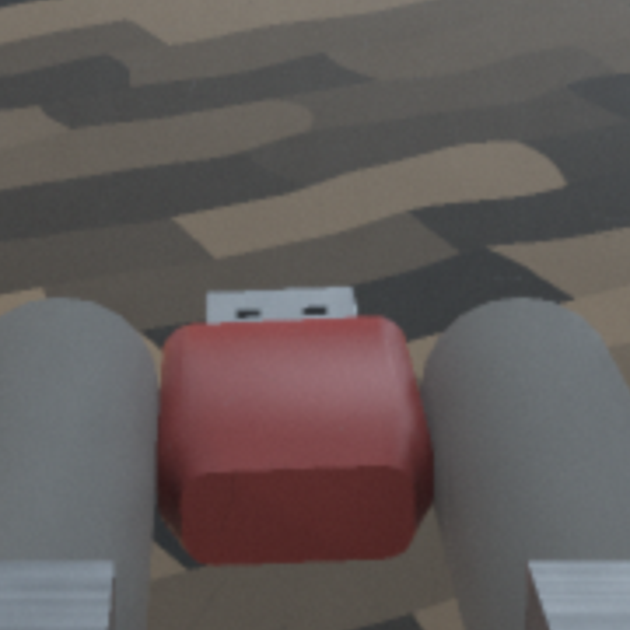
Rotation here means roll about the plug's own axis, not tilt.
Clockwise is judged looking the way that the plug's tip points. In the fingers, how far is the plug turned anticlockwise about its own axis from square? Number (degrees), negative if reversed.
+2.6
